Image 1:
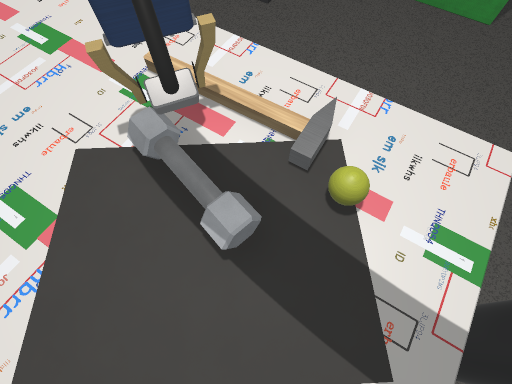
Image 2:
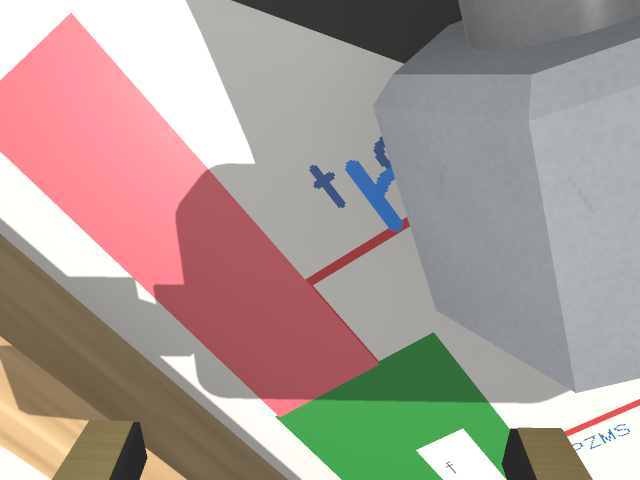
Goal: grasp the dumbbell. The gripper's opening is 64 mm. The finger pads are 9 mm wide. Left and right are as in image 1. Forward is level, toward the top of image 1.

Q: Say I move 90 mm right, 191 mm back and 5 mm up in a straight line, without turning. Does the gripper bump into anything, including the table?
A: Yes.
